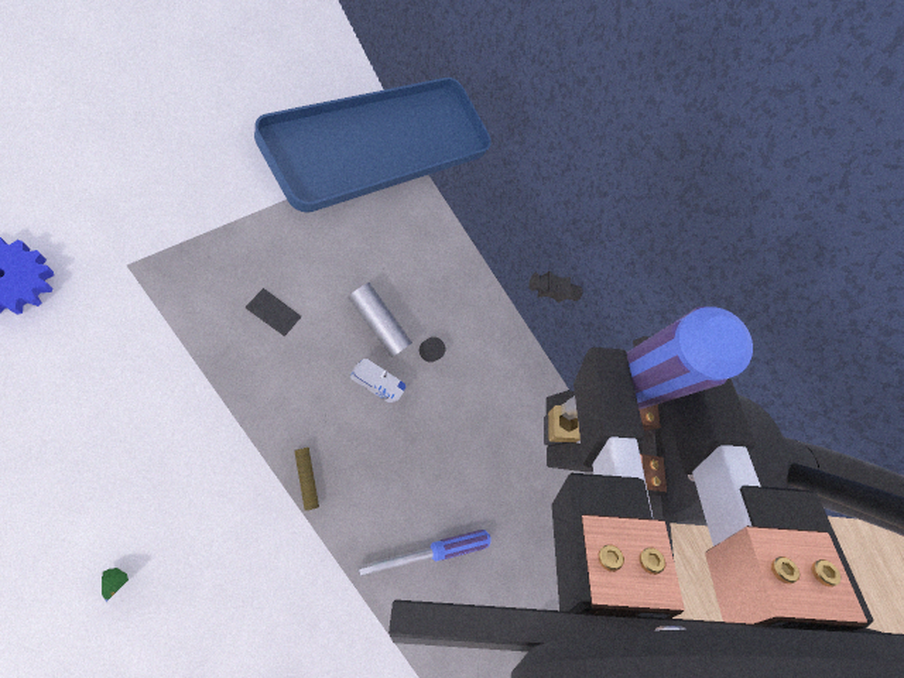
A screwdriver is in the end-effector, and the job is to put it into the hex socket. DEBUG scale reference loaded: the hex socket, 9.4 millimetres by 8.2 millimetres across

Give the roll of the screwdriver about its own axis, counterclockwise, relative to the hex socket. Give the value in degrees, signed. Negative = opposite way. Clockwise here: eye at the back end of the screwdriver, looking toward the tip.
-1
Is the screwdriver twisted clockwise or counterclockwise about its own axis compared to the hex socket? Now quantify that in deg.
Clockwise, 1°
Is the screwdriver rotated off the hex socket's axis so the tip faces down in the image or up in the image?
Up
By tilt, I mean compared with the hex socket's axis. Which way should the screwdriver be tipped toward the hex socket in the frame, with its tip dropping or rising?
dropping
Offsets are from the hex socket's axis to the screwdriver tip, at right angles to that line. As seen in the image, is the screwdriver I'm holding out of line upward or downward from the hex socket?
upward
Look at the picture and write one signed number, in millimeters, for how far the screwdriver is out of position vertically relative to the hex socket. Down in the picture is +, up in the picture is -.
-5 mm
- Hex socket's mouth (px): [568, 421]
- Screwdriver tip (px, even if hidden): [569, 410]
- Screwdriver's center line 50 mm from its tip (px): [606, 393]
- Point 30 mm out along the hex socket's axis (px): [588, 406]
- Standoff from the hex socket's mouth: 1 mm
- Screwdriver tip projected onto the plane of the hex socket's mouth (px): [568, 411]
